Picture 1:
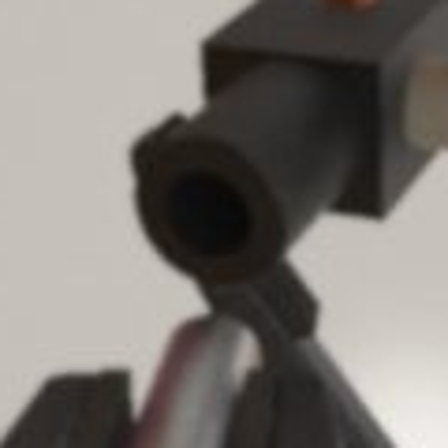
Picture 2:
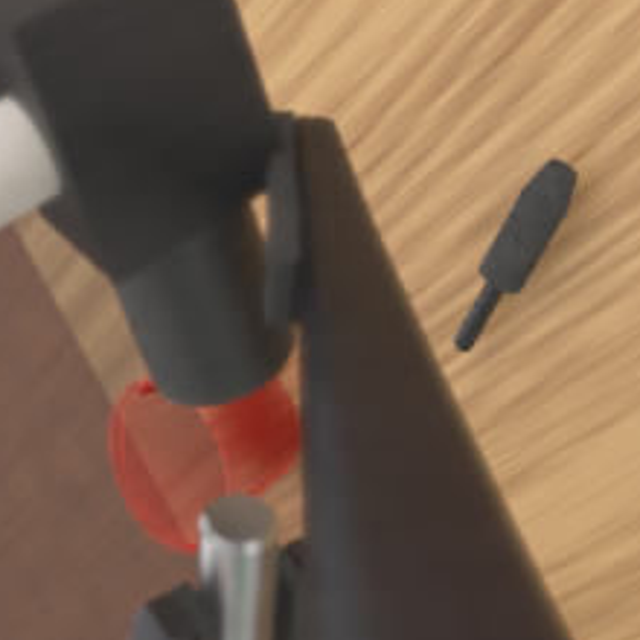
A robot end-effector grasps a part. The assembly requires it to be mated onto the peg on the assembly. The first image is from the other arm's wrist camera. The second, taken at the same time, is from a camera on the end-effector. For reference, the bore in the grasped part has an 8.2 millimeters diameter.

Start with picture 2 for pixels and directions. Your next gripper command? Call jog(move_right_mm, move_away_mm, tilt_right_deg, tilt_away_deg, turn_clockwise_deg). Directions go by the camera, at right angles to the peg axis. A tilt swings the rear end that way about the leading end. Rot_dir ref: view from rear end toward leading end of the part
jog(2.1, -6.9, 19, 4, 0)
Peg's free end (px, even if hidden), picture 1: (213, 355)
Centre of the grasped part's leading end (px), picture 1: (207, 214)
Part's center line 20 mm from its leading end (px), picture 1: (298, 126)
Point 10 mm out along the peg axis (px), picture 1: (229, 304)
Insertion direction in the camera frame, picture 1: [-0.06, 0.34, -0.94]
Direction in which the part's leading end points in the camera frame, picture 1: [-0.36, 0.43, -0.83]
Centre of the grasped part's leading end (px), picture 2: (224, 352)
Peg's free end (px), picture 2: (239, 517)
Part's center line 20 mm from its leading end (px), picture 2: (157, 180)
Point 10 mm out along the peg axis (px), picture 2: (243, 429)
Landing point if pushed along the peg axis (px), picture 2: (220, 464)
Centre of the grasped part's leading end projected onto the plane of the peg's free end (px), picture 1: (184, 272)
